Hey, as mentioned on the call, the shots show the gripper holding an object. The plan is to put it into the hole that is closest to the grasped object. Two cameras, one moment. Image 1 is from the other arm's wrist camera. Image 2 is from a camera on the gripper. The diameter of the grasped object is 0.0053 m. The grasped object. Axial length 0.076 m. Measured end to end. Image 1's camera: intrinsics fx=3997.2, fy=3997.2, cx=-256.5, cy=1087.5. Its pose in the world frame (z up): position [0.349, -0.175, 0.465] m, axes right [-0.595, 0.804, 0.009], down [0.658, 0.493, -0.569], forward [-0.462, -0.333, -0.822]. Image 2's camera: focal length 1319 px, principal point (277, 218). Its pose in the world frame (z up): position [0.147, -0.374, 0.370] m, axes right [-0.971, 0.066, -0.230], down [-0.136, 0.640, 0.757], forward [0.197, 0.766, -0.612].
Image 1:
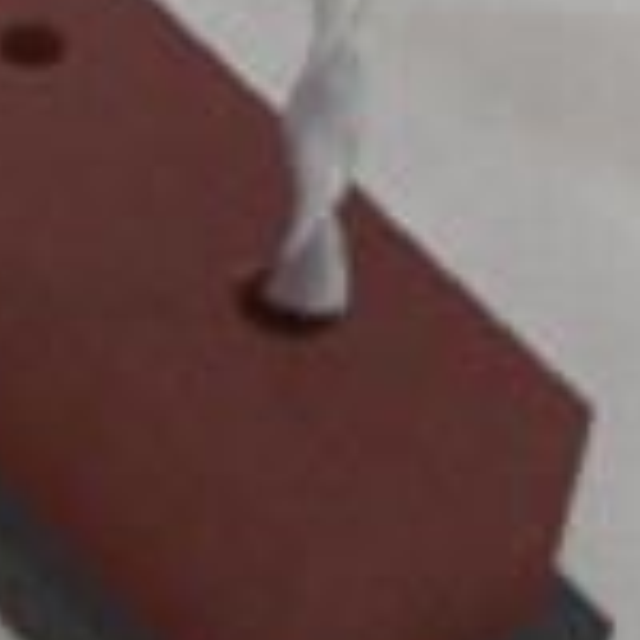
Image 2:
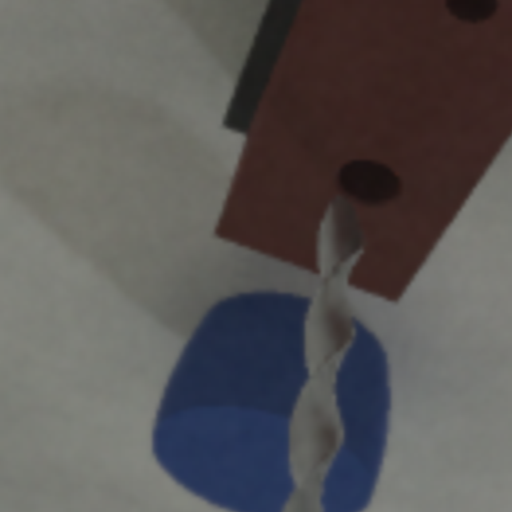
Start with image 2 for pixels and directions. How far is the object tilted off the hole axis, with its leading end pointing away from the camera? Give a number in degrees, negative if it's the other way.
8
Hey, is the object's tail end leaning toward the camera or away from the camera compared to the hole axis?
Toward
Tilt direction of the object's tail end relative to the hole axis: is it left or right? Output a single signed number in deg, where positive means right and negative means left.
5
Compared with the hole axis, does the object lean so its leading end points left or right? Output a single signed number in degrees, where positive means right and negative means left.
-5
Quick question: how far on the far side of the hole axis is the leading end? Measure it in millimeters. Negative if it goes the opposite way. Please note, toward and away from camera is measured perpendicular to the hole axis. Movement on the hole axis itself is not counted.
3
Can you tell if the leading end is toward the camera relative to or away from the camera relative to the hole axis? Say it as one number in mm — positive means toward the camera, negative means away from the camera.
-3
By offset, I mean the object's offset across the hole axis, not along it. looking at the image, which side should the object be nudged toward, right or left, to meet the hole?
right
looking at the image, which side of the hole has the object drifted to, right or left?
left
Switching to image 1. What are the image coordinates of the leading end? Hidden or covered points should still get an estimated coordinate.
(305, 299)
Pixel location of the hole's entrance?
(289, 295)
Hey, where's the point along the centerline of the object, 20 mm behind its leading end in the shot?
(331, 34)
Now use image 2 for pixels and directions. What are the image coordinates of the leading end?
(345, 212)
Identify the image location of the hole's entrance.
(368, 183)
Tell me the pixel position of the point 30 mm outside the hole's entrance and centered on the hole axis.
(311, 408)
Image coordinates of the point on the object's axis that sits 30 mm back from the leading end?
(317, 423)
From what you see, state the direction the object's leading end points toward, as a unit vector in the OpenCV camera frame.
[0.13, -0.69, 0.72]
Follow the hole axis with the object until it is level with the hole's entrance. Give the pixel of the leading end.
(350, 194)
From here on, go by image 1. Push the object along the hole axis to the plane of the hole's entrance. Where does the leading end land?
(300, 328)
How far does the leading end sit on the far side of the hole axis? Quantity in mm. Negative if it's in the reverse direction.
-3
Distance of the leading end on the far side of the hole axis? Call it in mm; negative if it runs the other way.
-3
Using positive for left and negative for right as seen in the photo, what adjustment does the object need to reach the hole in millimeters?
+1 mm
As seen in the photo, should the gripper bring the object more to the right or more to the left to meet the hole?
It should bring it more to the left.
